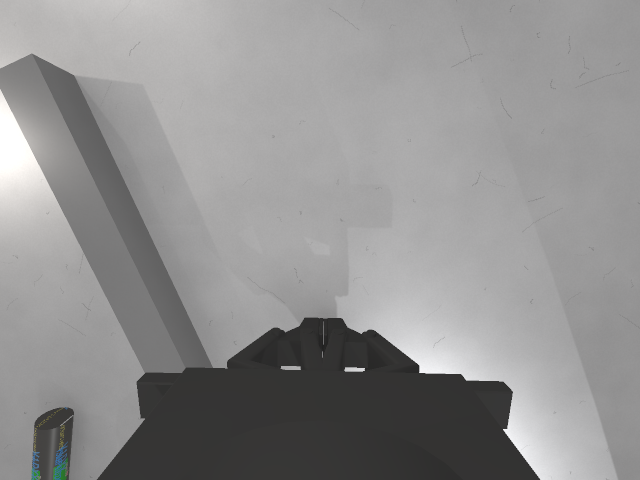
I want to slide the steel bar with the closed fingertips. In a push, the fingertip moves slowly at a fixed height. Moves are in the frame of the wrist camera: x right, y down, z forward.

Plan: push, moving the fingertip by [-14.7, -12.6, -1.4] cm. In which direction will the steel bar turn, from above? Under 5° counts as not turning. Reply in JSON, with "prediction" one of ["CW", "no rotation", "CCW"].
{"prediction": "CCW"}

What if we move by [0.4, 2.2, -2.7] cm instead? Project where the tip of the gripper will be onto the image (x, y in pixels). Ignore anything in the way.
[334, 399]

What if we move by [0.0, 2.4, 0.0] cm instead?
[323, 373]

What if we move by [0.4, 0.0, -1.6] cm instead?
[331, 339]
